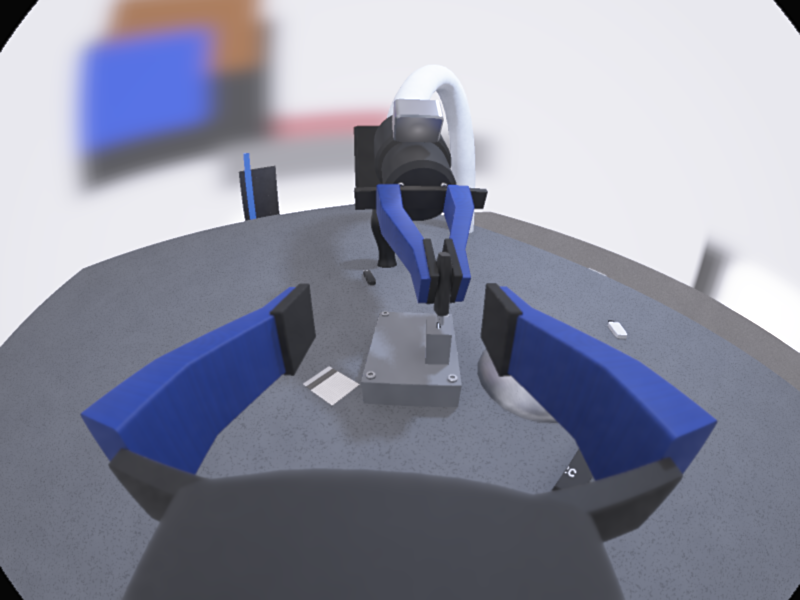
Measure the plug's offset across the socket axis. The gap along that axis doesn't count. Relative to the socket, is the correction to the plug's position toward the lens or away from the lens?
Away from the lens

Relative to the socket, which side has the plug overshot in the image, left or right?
Right

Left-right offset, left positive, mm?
-1 mm
